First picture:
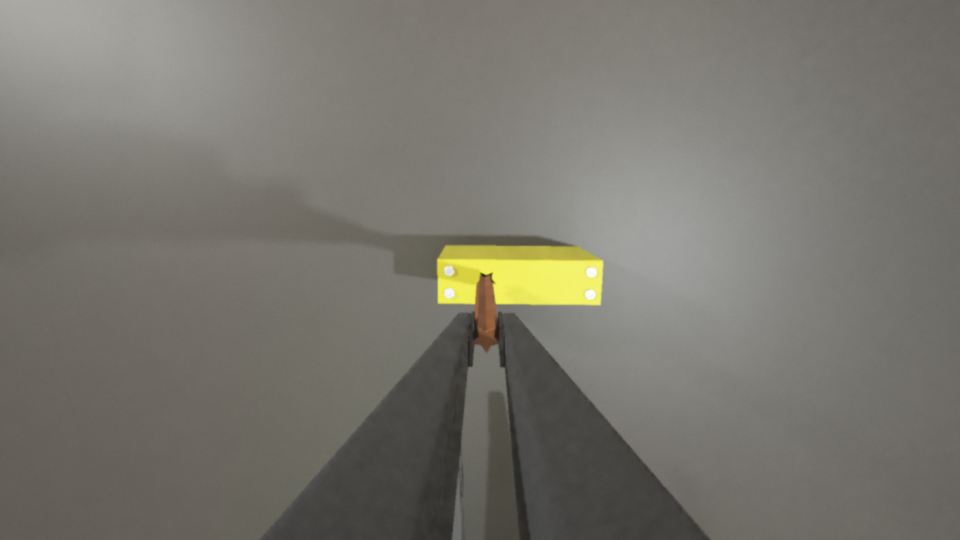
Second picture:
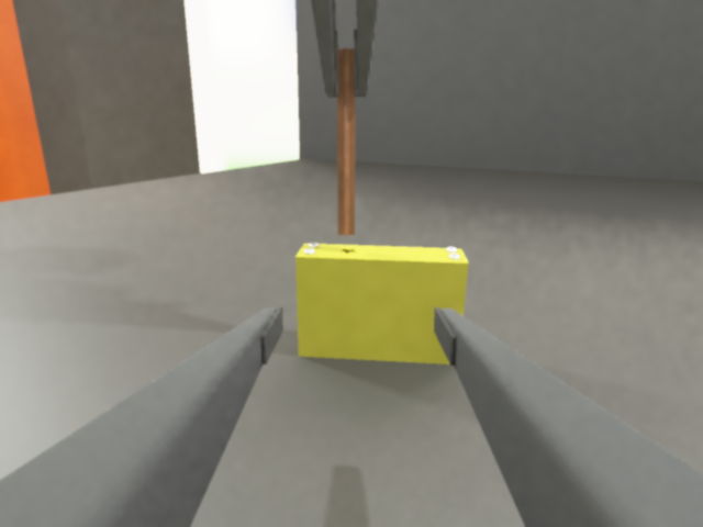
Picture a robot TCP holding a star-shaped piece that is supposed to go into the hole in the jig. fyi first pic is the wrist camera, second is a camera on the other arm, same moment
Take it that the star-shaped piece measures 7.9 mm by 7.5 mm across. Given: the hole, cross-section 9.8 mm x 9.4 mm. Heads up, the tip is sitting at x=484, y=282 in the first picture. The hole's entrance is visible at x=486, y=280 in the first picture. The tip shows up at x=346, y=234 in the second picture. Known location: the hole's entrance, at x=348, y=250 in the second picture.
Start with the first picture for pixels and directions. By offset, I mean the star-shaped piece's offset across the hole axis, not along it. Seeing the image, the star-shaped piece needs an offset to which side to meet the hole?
The right
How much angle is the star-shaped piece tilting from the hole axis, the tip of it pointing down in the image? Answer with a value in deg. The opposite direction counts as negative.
+1
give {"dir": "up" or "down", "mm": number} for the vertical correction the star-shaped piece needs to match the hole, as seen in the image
{"dir": "down", "mm": 1}
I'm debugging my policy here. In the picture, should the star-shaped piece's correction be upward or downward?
Downward
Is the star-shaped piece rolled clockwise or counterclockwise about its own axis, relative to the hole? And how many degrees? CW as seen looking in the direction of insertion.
counterclockwise, 1°
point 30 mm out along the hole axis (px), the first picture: x=487, y=296
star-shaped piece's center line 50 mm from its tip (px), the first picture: x=485, y=310
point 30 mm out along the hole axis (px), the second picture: x=348, y=187
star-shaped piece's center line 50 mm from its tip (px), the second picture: x=346, y=122
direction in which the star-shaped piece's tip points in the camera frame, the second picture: [0.00, 0.96, 0.29]
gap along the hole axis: 8 mm
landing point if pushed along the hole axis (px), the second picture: x=346, y=250
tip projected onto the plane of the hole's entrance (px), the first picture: x=484, y=278
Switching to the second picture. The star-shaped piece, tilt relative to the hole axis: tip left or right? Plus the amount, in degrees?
0°
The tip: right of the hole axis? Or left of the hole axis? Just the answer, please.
left
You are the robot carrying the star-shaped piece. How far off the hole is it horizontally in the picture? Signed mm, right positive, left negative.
-1 mm
